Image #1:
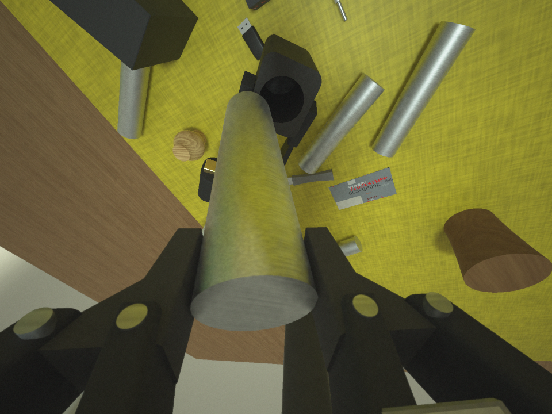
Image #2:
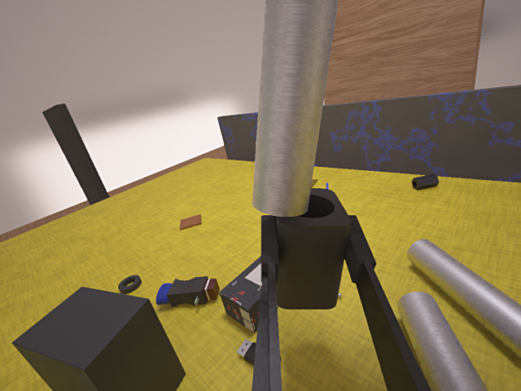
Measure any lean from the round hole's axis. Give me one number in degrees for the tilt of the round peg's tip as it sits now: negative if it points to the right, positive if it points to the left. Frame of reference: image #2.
+3.3°

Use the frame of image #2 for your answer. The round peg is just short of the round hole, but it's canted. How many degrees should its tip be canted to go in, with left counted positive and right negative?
-3.3°

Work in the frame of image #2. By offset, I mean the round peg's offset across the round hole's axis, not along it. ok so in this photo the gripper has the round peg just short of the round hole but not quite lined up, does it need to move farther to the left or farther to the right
farther to the right

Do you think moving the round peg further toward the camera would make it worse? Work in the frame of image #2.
Yes

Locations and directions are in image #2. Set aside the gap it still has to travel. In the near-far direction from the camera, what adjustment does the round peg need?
Move it farther from the camera.

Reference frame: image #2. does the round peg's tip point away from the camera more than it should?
no
